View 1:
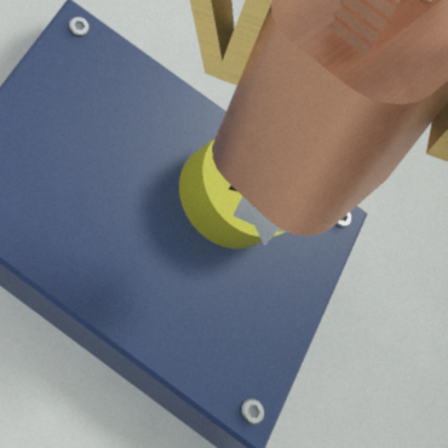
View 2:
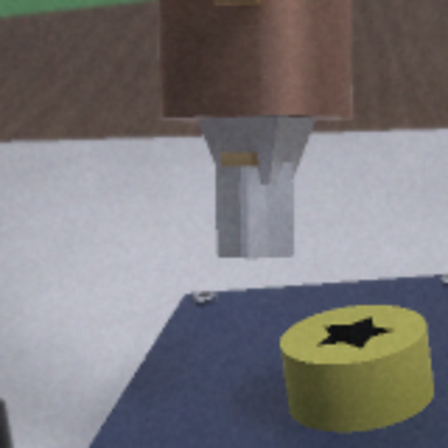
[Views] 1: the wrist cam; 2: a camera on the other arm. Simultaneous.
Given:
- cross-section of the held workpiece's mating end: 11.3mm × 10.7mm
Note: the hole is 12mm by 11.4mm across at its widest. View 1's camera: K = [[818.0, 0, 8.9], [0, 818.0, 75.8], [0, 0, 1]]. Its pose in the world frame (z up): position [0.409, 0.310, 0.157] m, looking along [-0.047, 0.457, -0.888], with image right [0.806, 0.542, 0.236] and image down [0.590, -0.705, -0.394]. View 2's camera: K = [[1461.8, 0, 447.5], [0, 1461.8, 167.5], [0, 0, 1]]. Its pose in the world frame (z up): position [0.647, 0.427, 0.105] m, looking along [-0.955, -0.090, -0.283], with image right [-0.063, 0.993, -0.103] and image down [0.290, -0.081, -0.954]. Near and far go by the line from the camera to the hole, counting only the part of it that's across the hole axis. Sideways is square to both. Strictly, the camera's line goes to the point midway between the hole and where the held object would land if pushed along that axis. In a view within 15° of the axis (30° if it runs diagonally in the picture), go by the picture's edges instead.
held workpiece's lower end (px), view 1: [267, 215]
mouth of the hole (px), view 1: [255, 180]
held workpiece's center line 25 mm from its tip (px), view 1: [314, 134]
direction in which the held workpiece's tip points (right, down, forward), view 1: [-0.02, 0.60, 0.80]
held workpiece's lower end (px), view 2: [258, 256]
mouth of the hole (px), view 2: [353, 333]
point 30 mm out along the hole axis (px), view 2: [327, 135]
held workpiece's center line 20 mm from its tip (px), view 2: [256, 117]
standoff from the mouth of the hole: 13.0 mm
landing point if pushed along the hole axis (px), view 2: [270, 340]
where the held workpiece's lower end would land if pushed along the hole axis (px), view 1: [230, 232]
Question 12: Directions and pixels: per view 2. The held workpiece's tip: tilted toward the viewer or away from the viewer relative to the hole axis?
toward
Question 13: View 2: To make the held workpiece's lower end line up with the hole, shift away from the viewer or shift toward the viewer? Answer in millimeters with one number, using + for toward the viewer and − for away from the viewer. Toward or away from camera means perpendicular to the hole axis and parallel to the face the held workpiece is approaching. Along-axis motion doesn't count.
2.1
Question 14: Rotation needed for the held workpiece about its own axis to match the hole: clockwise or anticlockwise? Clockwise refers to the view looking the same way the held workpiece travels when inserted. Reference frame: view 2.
anticlockwise
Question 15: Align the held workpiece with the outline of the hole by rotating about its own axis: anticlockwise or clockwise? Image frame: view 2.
anticlockwise
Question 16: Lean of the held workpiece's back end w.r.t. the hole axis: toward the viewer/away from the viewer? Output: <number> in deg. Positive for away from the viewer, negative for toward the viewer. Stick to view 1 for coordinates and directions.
-5
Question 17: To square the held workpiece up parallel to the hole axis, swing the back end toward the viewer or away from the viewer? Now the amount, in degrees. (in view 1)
5° away
